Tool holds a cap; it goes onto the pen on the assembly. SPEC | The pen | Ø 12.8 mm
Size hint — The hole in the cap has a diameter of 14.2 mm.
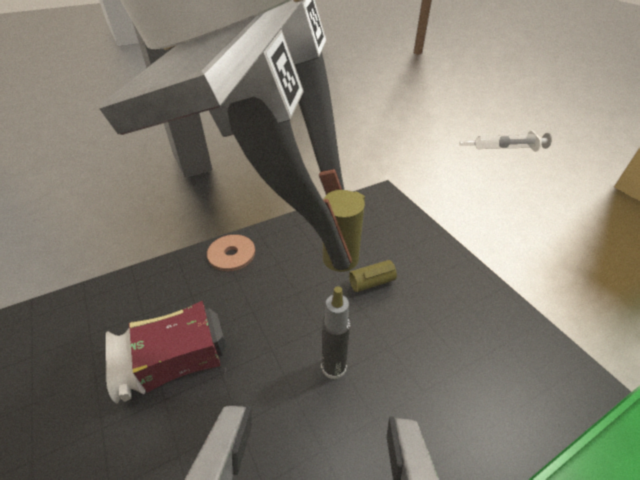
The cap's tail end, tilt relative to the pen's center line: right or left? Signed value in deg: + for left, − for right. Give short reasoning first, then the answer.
Leading end at [340, 258]
30 mm back along its center line: [343, 207]
If it were straight, that would be at [343, 205]
The difference has a component of 0.1 px left
At about 2.56 px/mm, that's 0.1 / 2.56 = 0.0 mm
Its tail end leans asin(0.0 / 30) = 0° that way
Answer: 0
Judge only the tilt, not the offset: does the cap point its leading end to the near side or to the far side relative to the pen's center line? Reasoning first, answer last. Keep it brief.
Leading end at [340, 258]
30 mm back along its center line: [343, 207]
If it were straight, that would be at [343, 205]
The difference has a component of 1.4 px to the near side
At about 1.61 px/mm, that's 1.4 / 1.61 = 0.9 mm
Its tail end leans asin(0.9 / 30) = 2° that way, so its leading end points to the far side
Answer: far side
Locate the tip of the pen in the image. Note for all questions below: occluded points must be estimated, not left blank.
[338, 289]
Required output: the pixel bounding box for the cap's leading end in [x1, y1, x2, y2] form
[322, 245, 358, 272]
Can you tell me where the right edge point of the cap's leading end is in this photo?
[358, 259]
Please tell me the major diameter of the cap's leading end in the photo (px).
36 px
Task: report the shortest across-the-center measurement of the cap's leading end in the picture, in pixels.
27 px
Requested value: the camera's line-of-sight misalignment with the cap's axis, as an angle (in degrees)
42°
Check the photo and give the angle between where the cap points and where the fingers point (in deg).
19°
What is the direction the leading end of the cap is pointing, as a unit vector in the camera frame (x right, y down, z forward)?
[0.00, 0.69, 0.72]
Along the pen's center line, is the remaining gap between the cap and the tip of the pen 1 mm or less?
no
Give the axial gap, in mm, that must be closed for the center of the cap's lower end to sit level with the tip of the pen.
23.6 mm
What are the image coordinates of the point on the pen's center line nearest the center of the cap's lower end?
[339, 256]
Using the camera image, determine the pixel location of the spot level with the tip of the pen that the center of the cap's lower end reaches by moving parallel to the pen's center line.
[338, 291]
